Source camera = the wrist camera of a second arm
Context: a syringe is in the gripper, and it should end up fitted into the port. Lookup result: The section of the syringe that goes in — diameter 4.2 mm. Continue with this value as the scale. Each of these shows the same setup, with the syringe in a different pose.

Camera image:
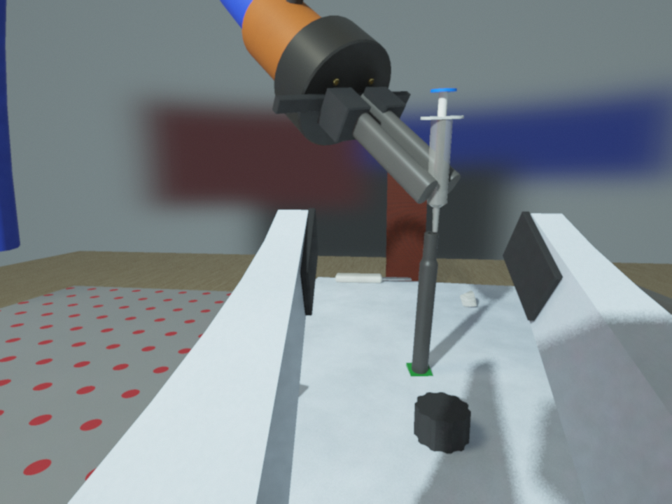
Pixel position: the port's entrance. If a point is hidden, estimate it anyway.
[431, 233]

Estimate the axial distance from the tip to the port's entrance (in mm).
1.2 mm

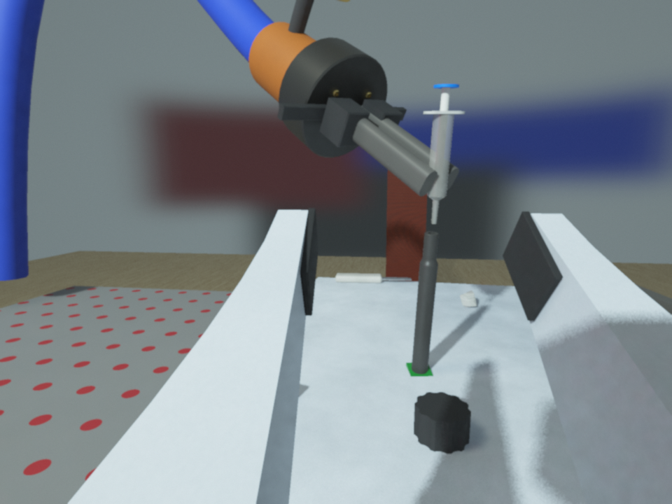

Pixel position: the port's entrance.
[431, 233]

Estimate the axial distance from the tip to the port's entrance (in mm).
4.2 mm

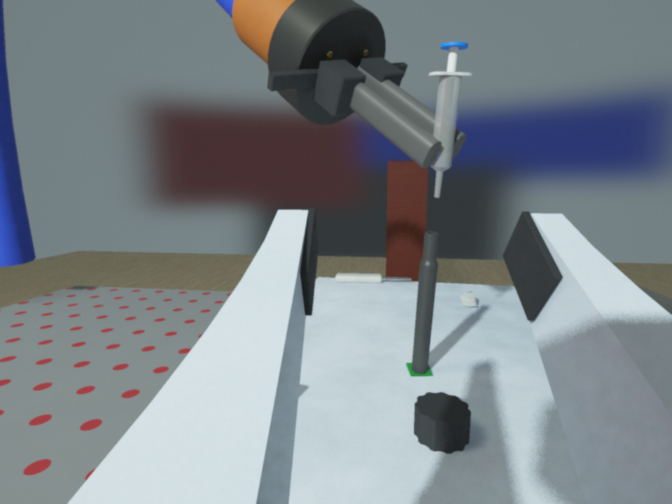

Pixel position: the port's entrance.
[431, 233]

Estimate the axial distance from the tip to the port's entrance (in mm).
24.5 mm
